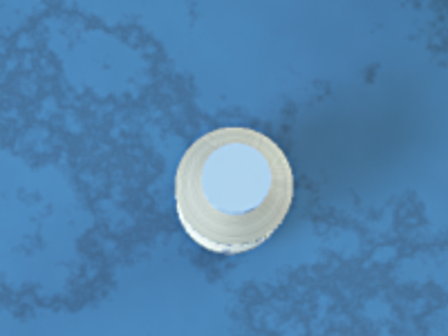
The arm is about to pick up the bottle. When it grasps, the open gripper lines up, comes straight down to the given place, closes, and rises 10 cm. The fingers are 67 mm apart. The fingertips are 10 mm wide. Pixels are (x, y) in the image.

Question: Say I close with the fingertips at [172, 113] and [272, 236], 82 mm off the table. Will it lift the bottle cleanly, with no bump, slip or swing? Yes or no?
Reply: Yes
